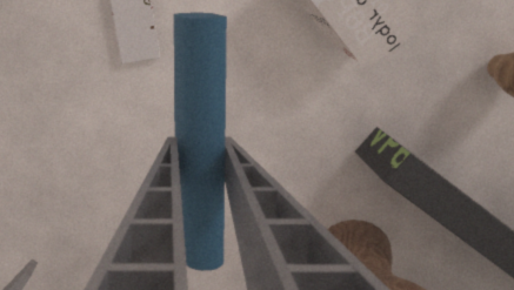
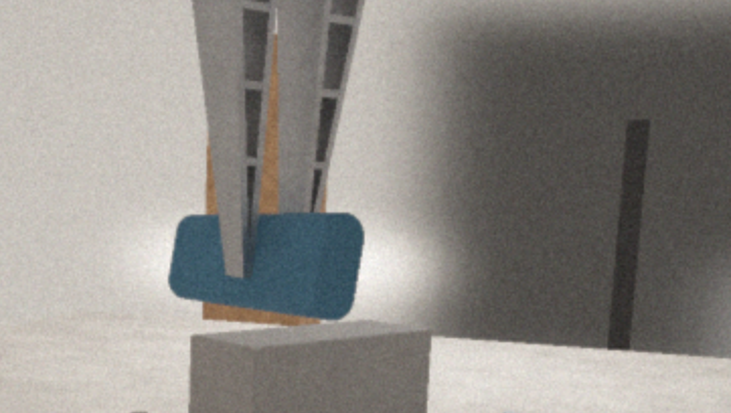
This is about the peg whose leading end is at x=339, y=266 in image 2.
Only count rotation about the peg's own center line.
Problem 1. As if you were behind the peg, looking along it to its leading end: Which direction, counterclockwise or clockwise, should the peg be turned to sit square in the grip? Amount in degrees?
Clockwise, 10.0 deg
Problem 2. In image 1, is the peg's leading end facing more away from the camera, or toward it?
Away
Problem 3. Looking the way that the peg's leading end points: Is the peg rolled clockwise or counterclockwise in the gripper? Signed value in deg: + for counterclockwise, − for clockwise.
+10.0
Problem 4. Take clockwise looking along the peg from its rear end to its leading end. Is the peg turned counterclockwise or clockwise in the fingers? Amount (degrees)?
Counterclockwise, 10.0 deg
